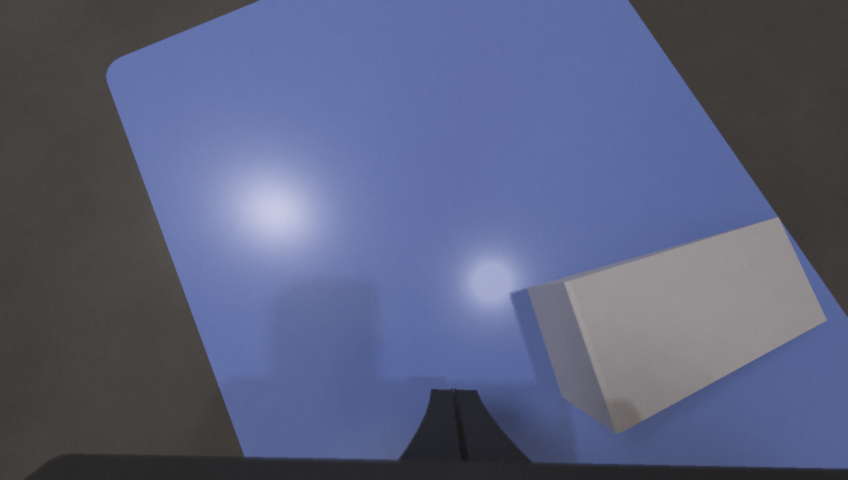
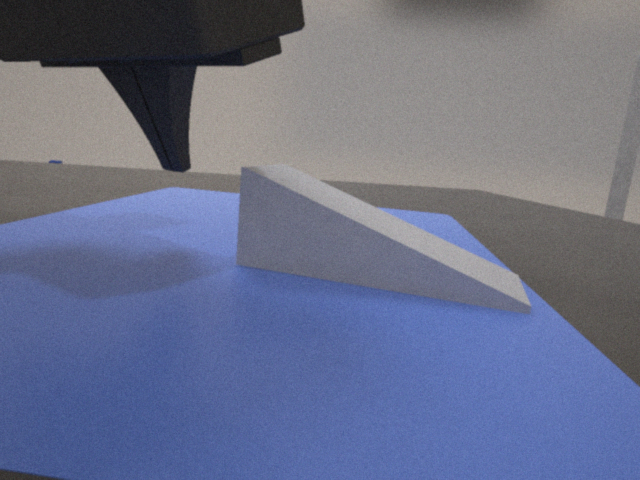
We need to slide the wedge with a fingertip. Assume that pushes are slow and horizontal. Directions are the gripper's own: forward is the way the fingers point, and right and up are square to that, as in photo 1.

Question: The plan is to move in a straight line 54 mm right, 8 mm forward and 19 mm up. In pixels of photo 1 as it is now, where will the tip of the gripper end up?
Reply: [618, 331]

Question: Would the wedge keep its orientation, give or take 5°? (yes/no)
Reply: yes
